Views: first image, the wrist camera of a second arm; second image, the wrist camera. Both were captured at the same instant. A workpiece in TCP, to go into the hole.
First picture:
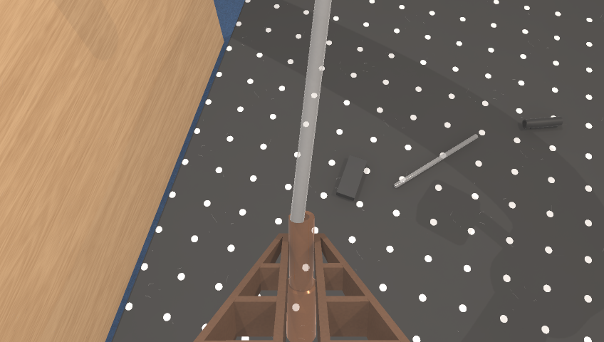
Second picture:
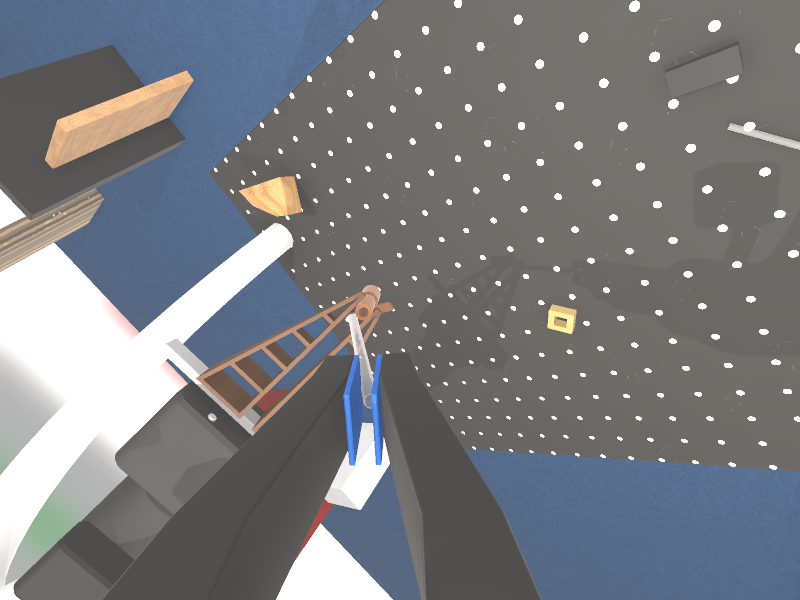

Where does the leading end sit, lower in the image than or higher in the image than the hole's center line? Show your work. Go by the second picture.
Leading end at (352, 318), hole at (363, 312)
Gap along the axis ≈ 2.5 mm
Pushed straight in, it lands at (353, 317)
Its miss has a component of 5.5 px down in the image
Scale that way ≈ 1.7 px/mm
Offset = 5.5 / 1.7 = 3.2 mm
Final answer: Lower
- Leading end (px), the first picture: (296, 219)
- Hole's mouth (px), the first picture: (301, 216)
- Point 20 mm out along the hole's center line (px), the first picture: (301, 168)
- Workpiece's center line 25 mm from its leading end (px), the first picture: (304, 153)
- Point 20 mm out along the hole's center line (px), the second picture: (360, 320)
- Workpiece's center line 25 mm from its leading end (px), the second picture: (355, 329)
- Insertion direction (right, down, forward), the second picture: [0.02, -0.19, 0.98]
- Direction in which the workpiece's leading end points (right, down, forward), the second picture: [-0.15, -0.19, 0.97]
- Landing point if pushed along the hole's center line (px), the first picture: (296, 225)
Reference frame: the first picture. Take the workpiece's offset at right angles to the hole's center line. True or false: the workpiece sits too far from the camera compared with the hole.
False
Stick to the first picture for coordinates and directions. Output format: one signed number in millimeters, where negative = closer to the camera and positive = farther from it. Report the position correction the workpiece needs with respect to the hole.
6.4
